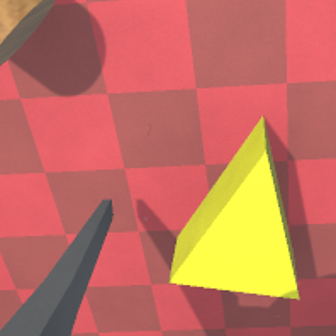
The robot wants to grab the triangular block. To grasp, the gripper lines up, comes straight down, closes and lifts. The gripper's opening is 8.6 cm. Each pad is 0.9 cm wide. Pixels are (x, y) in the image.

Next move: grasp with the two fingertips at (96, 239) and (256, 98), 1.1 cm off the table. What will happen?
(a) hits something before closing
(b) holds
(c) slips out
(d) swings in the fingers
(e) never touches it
e
